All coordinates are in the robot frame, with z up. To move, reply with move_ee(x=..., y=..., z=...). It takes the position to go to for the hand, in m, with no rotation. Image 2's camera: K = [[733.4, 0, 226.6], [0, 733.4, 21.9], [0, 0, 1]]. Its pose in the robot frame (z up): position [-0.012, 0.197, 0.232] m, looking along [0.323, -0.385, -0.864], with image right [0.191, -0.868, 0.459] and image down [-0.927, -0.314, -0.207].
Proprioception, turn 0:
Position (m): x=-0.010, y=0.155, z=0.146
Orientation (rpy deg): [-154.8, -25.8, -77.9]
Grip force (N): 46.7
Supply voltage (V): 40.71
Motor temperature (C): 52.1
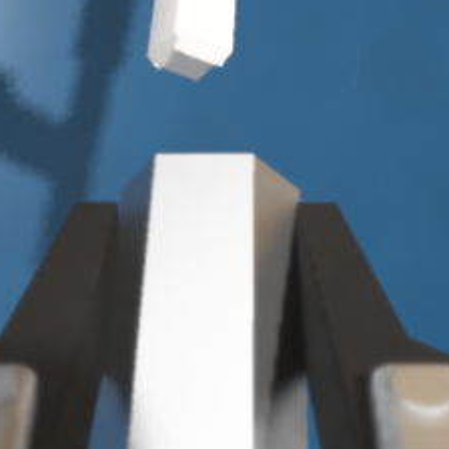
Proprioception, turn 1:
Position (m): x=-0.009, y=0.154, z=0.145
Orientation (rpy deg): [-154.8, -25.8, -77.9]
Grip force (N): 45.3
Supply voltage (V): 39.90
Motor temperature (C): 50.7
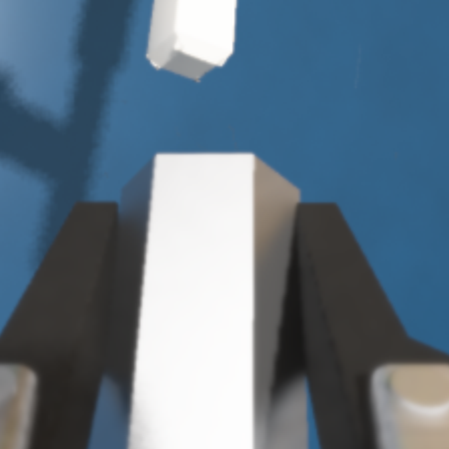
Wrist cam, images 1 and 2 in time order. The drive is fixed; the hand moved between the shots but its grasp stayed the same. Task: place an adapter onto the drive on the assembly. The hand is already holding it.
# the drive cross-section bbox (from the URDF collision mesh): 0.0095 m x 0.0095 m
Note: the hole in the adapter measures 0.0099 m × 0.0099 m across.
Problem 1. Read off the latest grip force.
45.3 N
